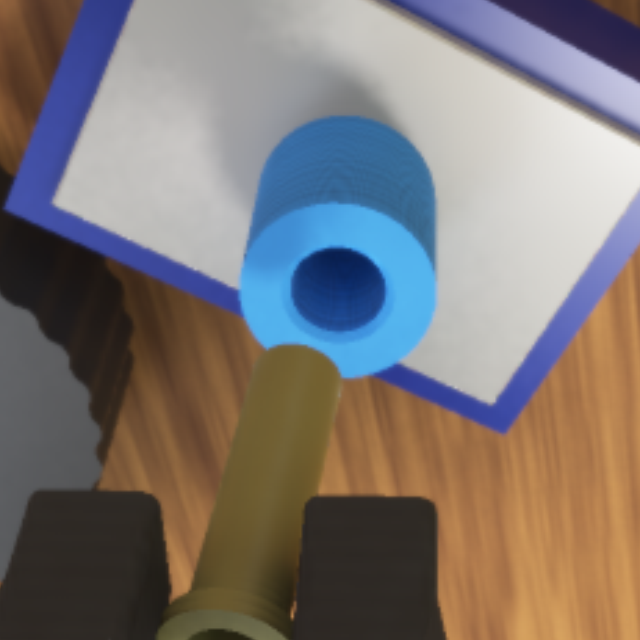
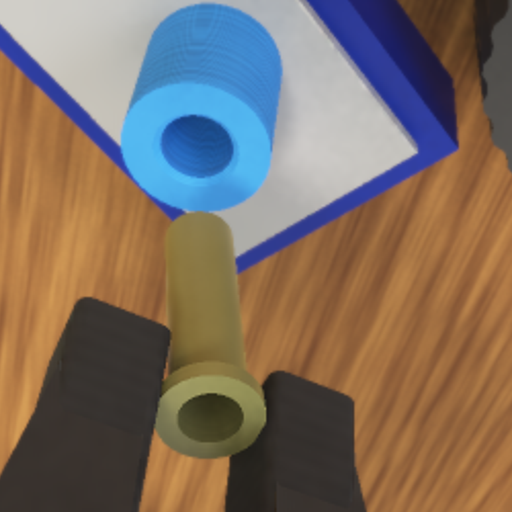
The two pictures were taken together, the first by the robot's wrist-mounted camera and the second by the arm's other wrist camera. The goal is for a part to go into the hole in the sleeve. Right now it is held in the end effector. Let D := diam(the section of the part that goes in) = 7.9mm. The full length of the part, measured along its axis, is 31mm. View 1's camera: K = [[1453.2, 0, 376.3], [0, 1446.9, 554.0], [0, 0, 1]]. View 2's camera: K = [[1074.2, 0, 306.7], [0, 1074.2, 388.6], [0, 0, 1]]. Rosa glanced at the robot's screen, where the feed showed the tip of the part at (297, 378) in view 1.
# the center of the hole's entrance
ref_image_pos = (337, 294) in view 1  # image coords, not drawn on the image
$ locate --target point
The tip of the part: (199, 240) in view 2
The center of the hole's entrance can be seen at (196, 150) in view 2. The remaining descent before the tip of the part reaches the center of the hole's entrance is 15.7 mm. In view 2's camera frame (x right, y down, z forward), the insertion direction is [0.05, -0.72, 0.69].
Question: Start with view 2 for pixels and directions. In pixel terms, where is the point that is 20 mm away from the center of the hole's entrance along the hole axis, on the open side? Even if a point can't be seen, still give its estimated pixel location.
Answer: (173, 252)
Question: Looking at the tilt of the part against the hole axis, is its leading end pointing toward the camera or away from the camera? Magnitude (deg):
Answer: 7.4° away
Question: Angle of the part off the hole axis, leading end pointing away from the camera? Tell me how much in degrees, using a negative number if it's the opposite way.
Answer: 7.4
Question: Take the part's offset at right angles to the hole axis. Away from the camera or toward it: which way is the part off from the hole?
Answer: away
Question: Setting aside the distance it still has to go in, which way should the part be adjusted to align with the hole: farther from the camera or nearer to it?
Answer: Nearer
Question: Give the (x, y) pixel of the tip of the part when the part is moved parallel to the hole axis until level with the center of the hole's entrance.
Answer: (214, 162)
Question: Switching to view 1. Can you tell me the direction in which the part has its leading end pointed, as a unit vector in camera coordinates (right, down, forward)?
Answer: [0.13, -0.74, 0.66]
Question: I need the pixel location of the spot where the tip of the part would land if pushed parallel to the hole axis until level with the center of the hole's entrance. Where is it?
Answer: (308, 289)
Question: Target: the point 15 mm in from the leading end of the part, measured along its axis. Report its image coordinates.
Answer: (266, 501)
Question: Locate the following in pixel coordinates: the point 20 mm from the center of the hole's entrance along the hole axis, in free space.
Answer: (326, 411)
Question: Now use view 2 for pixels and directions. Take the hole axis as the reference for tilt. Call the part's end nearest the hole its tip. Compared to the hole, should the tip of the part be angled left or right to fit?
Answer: Right.
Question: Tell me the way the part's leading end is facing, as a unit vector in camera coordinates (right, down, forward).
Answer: [-0.11, -0.65, 0.75]
